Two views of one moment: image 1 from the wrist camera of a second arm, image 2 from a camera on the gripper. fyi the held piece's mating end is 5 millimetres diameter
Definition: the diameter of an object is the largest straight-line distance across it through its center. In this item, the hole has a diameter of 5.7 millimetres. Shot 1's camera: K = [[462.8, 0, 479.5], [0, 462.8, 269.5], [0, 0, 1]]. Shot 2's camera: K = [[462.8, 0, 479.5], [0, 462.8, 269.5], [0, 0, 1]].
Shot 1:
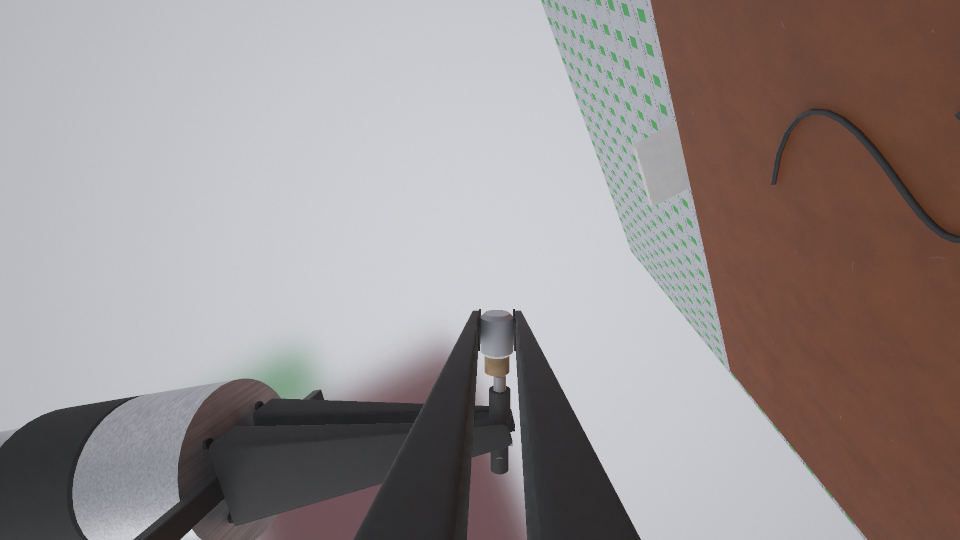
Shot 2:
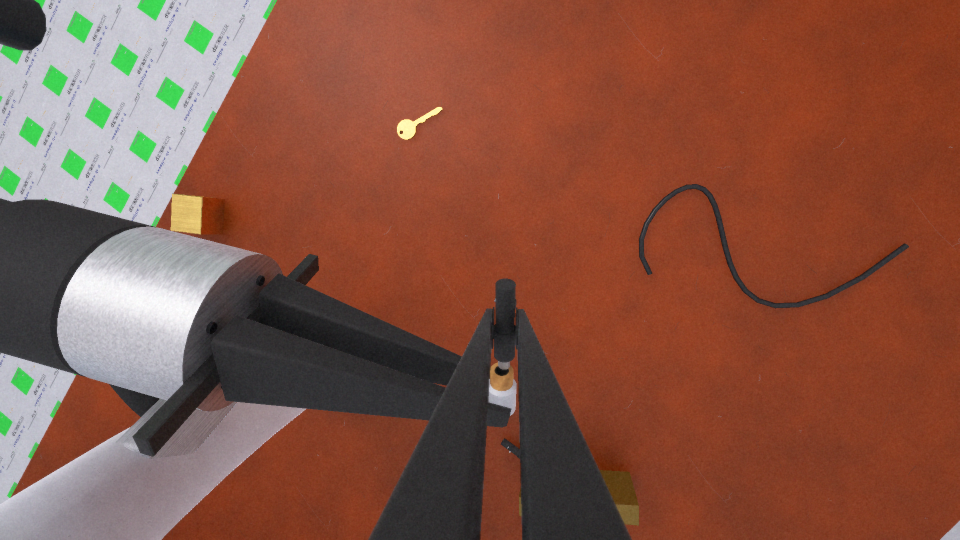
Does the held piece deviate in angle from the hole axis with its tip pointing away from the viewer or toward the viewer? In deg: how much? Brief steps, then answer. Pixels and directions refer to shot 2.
Tip at (504, 365)
30 mm back along its center line: (505, 308)
If it were straight, that would be at (505, 308)
The difference has a component of 0.0 px toward the viewer
At about 1.65 px/mm, that's 0.0 / 1.65 = 0.0 mm
Its back end leans asin(0.0 / 30) = 0° that way
Answer: 0°
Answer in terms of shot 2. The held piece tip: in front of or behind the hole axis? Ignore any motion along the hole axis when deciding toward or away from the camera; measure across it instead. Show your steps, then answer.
Shot 2: tip at (504, 365), hole at (501, 370)
Shot 1: tip at (499, 375), hole at (496, 371)
Let g be the gap along the axis, d the offset away from shot 2's camera, and s the offset to the right in shot 2
s ≈ 1.0 mm
In shot 2 it looks 2.1 mm out along the axis: 0.69 g + 0.72 d = 2.1
In shot 1 it looks 1.1 mm across the axis (right is positive): 0.99 d + 0.15 s = 1.1
Solving: g = 2.0 mm, d = 1.0 mm
Answer: behind
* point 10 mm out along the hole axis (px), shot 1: (496, 394)
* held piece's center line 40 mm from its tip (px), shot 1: (499, 465)
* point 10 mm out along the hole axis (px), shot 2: (501, 353)
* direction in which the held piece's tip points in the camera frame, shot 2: [0.02, 0.83, 0.56]
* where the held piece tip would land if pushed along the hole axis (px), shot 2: (504, 368)
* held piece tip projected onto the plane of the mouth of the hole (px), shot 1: (499, 370)
